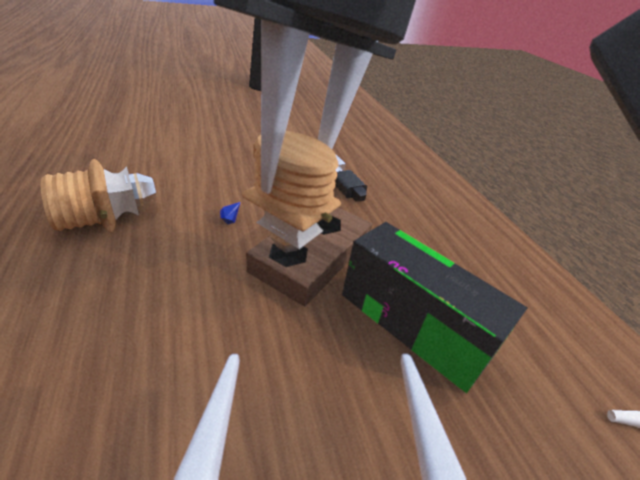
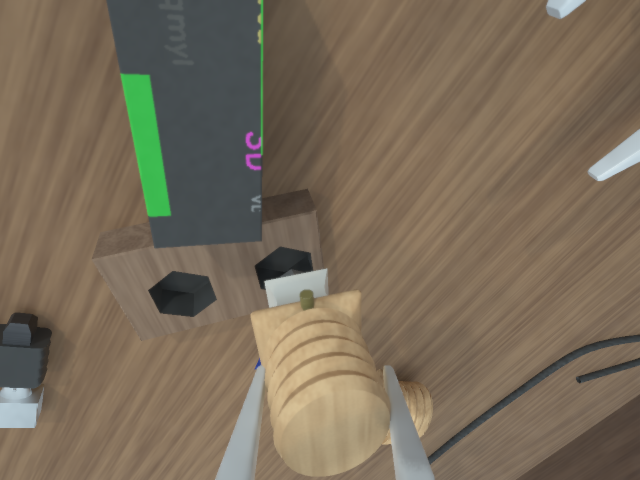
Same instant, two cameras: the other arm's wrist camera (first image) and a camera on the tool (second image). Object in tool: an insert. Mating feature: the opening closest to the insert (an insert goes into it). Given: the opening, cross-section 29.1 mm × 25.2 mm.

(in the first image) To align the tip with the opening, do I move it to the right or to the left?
Right

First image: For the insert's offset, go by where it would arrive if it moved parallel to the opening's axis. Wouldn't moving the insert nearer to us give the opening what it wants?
No

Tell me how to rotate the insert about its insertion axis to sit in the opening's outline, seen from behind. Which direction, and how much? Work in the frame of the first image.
Counterclockwise, 3 degrees

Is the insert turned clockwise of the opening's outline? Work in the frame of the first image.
Yes.
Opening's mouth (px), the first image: [288, 252]
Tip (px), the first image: [287, 245]
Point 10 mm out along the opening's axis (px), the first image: [289, 241]
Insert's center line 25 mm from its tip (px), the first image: [290, 214]
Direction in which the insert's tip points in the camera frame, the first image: [-0.12, 0.76, 0.64]
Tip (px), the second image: [292, 282]
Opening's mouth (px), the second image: [285, 271]
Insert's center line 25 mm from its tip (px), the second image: [304, 324]
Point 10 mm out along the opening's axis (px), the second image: [289, 286]
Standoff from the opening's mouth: 8.4 mm
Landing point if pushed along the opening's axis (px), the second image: [289, 269]
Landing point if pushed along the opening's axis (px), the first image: [287, 254]
